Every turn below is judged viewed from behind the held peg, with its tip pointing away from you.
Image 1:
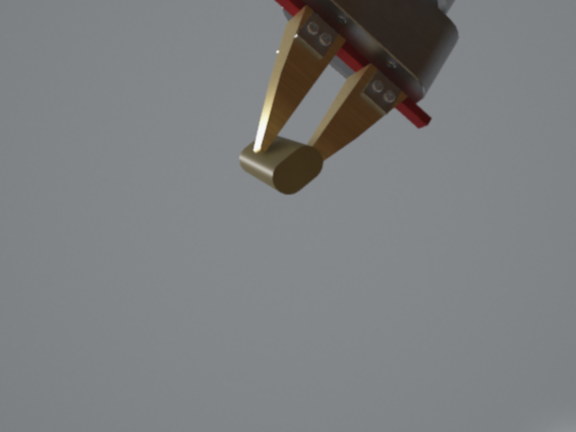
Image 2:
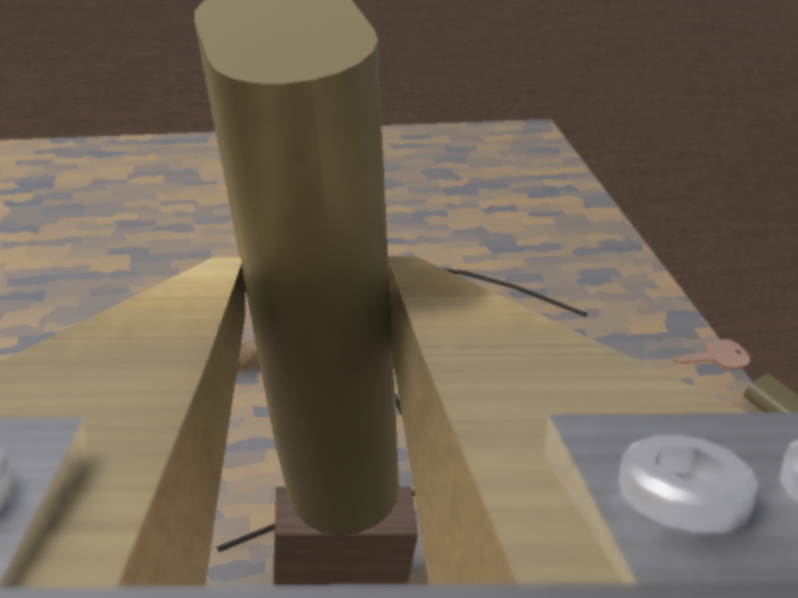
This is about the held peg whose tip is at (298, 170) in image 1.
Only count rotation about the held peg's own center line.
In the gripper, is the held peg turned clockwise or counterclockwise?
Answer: counterclockwise
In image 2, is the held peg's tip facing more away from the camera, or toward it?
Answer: away
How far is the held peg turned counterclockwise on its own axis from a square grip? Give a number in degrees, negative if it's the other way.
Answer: +13
